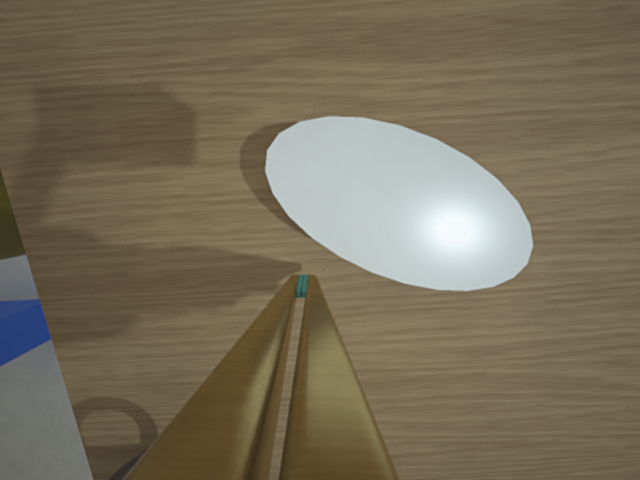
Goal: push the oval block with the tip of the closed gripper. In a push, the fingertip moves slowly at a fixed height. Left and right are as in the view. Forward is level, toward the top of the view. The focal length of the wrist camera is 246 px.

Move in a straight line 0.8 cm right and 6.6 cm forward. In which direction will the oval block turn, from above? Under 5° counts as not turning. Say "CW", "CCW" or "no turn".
CW

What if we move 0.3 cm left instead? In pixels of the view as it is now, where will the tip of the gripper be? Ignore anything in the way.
(299, 277)
